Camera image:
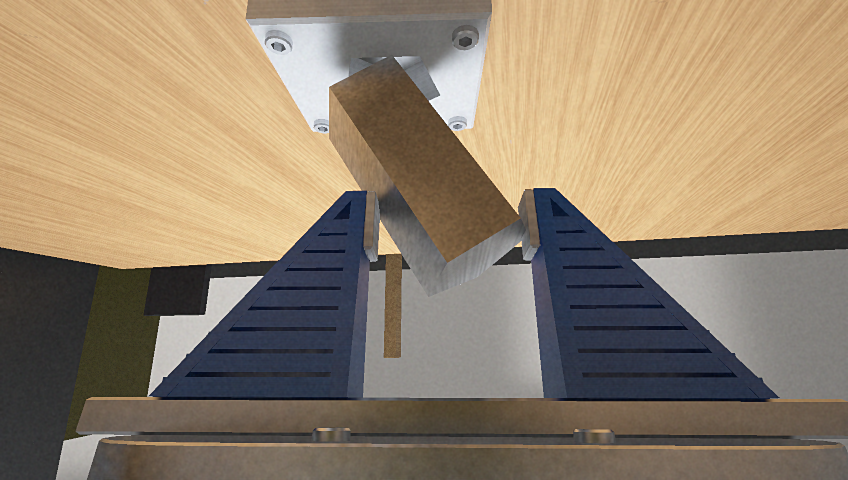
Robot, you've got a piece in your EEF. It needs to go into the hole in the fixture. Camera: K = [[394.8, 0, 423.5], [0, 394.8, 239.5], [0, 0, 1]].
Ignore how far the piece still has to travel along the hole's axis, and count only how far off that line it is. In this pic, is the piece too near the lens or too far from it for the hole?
Too near

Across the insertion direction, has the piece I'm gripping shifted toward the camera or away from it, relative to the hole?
It has shifted toward the camera.

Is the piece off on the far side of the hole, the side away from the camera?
No

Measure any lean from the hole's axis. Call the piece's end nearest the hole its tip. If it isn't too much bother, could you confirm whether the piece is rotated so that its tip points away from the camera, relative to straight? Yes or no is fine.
Yes

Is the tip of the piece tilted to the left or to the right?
The tip is tilted to the left.

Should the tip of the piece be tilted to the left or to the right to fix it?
The tip should be tilted to the right.

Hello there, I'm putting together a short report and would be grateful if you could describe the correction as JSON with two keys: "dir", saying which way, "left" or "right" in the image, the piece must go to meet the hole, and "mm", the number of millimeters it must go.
{"dir": "right", "mm": 5}
